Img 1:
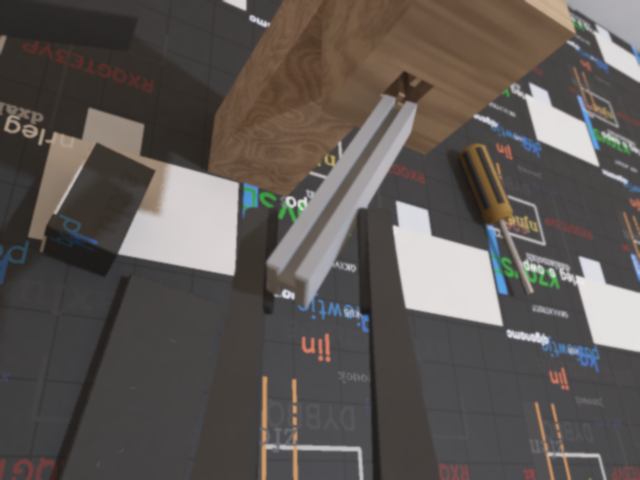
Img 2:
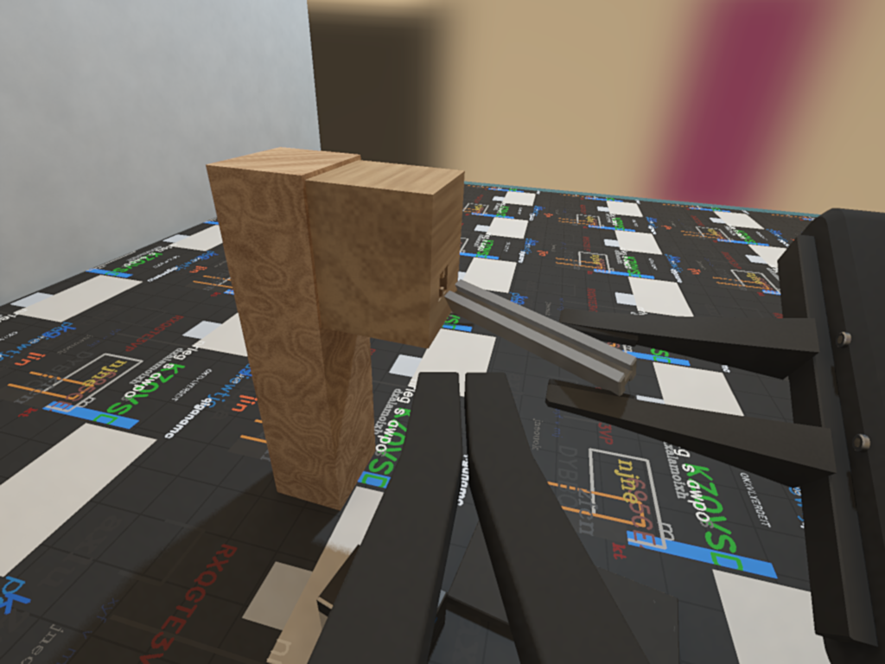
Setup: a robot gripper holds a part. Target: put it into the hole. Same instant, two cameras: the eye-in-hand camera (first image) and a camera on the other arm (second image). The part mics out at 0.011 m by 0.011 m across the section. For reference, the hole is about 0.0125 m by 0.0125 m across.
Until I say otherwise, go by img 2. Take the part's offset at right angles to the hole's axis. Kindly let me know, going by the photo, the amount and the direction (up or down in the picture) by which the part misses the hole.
Down, 4 mm

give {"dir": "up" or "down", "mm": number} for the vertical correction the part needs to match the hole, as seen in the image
{"dir": "up", "mm": 4}

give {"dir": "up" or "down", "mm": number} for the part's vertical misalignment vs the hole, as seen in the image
{"dir": "down", "mm": 4}

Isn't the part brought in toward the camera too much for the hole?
No

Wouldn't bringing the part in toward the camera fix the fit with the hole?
Yes

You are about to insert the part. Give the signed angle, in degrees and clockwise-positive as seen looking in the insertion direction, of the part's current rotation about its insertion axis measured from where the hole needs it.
-30°

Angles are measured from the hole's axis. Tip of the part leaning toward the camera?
No

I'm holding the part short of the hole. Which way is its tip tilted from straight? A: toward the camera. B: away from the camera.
B

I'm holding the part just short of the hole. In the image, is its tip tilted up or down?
Up

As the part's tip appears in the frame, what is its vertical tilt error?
Tip tilted up
